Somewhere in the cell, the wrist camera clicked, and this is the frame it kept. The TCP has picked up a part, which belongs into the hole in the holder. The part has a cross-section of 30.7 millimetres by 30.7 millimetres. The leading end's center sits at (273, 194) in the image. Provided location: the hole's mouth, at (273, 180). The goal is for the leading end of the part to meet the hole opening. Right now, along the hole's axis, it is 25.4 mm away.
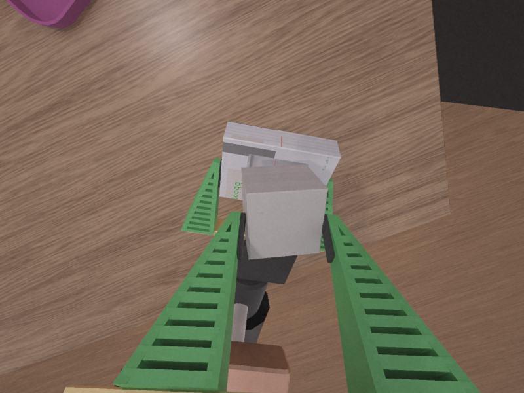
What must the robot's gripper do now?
Swing the part's back end 11° left and 21° to the far side, pivoting on its leading end. Twist it 9° clockwise, as seen from its back end. Move the part 0.5 mm left and 14.8 mm to the far side. Then push it straight in.

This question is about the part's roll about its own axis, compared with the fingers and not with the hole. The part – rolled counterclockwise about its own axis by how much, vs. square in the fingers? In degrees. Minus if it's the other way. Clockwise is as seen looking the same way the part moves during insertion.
1
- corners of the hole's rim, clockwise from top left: (250, 156), (305, 165), (291, 201), (244, 194)
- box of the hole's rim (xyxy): [244, 156, 305, 201]
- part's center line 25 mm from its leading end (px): (284, 221)
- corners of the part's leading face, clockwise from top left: (242, 168), (304, 165), (300, 218), (244, 222)
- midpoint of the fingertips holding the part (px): (283, 217)
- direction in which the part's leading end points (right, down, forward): [-0.13, -0.45, 0.88]
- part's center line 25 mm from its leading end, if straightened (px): (271, 237)
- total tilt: 24°
